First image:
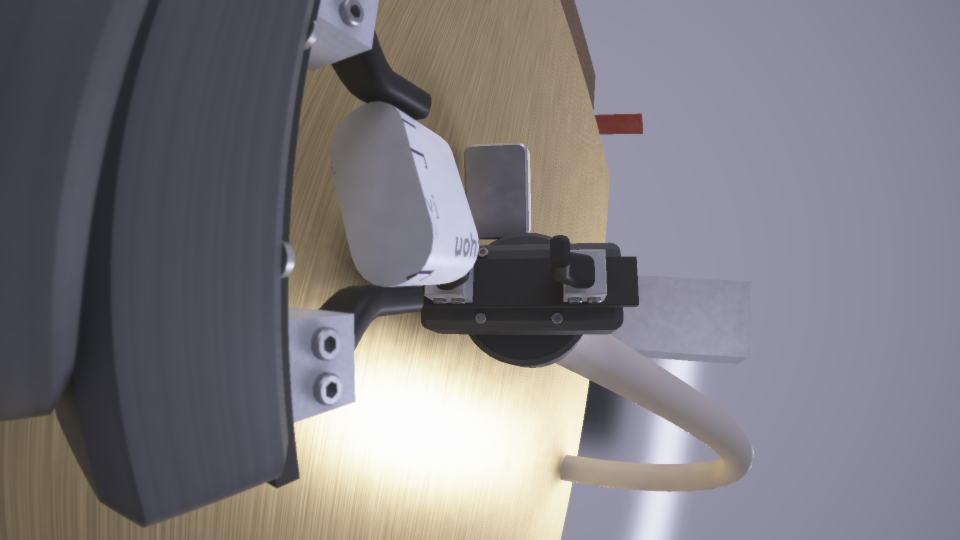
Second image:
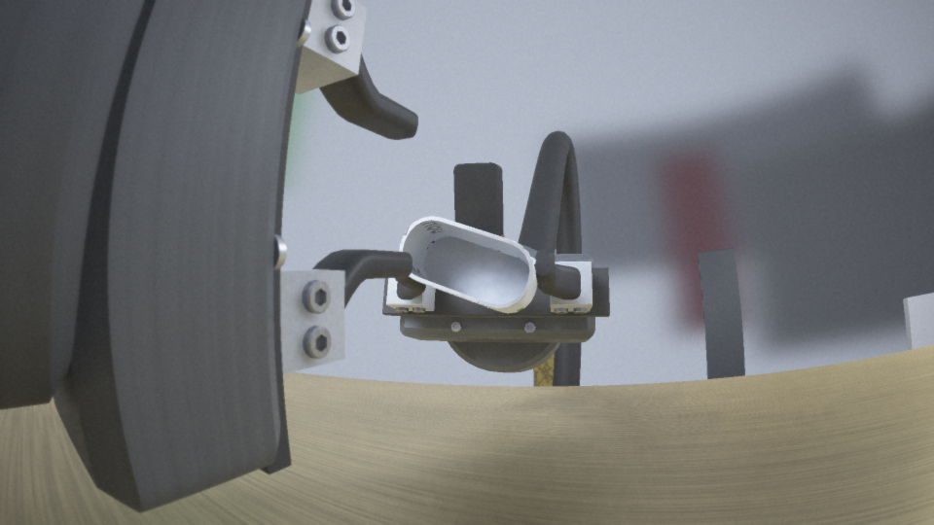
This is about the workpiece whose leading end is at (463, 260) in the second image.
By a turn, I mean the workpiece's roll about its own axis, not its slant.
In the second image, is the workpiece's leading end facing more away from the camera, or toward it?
Toward
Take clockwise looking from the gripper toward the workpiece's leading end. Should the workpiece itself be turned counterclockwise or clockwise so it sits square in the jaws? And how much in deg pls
20° clockwise
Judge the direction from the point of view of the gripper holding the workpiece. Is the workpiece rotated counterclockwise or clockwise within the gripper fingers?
Counterclockwise
